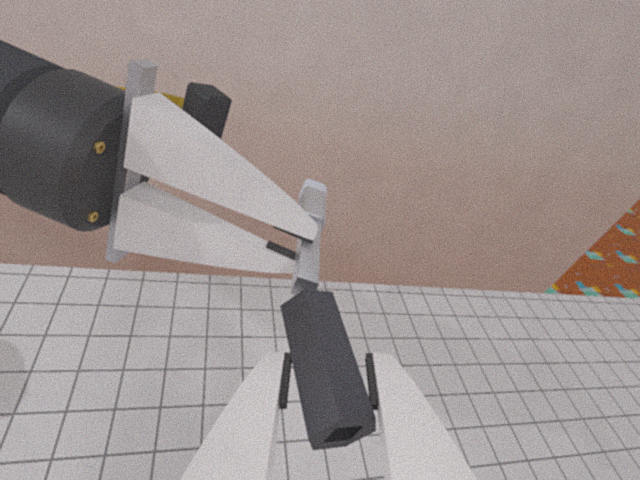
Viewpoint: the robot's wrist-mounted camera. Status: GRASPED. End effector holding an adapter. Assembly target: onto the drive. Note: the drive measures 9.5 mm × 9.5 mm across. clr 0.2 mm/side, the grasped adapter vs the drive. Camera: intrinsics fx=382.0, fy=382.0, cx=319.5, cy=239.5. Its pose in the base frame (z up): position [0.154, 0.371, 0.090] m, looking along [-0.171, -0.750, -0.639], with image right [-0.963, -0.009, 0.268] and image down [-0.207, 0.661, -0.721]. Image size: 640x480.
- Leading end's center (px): (308, 306)
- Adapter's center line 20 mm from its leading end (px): (320, 352)
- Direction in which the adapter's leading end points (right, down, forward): [-0.24, -0.67, 0.70]
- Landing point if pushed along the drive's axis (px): (309, 289)

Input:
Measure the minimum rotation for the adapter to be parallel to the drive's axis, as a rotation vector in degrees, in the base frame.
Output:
[8, 3, -18]

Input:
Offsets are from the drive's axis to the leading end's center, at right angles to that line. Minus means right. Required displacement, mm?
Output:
2.2 mm

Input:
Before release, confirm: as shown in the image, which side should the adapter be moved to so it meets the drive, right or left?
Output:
Left

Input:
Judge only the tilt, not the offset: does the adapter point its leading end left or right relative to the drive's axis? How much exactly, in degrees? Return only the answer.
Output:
16 degrees left

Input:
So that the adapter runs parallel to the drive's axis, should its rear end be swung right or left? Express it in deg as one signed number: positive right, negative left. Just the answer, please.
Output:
-16

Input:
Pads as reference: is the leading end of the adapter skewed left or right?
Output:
Left

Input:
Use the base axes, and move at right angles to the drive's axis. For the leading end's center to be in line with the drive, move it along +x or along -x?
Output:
+x

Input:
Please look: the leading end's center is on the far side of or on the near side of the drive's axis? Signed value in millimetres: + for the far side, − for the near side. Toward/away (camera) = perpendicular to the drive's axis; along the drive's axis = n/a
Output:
0.1

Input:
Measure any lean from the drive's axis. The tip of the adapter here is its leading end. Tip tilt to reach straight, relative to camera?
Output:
12° away from the camera.
